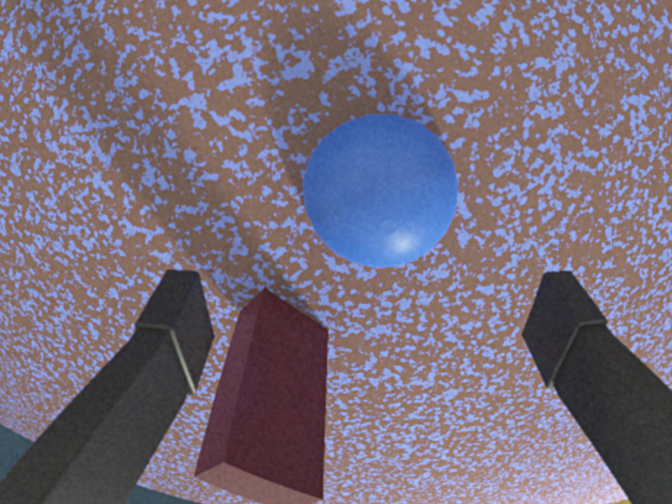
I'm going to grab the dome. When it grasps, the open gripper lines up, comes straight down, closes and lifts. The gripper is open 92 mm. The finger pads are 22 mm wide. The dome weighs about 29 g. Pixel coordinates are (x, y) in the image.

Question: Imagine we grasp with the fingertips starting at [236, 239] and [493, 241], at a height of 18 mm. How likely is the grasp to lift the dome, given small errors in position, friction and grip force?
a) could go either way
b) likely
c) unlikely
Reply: a
